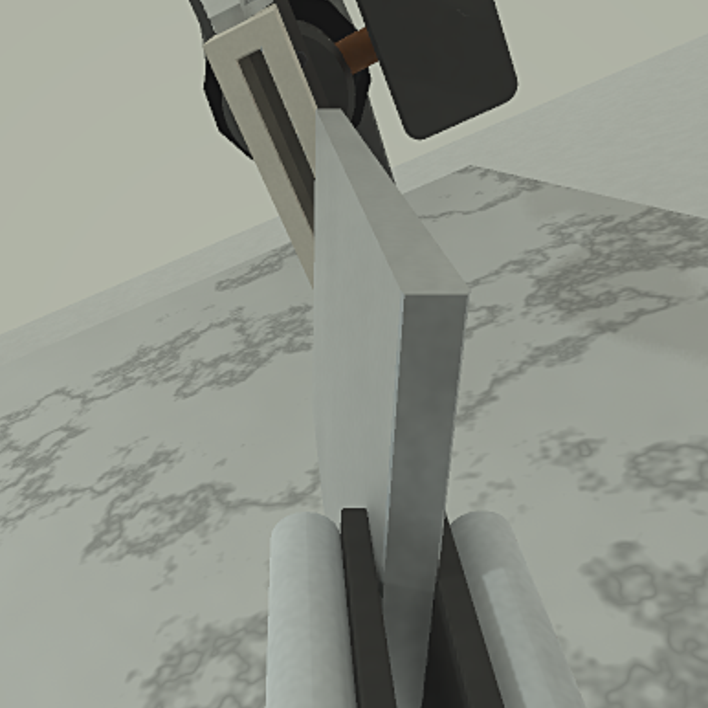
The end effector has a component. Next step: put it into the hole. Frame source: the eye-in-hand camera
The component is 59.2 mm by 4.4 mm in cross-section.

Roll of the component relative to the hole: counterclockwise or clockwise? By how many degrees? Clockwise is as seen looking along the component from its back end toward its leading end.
Clockwise, 24°

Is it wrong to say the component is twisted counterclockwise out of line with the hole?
Yes

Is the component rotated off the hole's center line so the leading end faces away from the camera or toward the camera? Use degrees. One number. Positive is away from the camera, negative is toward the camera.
1

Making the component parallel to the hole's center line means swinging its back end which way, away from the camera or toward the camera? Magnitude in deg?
Away, 1°

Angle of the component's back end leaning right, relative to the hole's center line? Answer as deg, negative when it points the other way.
1

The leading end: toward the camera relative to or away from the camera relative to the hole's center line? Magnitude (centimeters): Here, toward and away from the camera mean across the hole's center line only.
Away, 0.89 cm

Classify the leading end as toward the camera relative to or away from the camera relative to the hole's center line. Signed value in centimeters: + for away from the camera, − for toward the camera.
0.89
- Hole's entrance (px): (308, 192)
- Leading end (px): (325, 272)
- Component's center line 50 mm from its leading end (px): (350, 390)
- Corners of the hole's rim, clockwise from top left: (236, 60), (260, 48), (368, 304), (347, 313)
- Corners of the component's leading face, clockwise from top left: (315, 108), (340, 108), (333, 407), (312, 407)
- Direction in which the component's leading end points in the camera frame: [-0.04, -0.46, 0.89]

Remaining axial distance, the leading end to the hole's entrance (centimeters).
Can't tell exactly from nearly end-on: roughly 2.40 to 4.20 cm. A look from the side would settle it.
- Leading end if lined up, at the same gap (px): (312, 228)
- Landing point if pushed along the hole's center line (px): (318, 231)
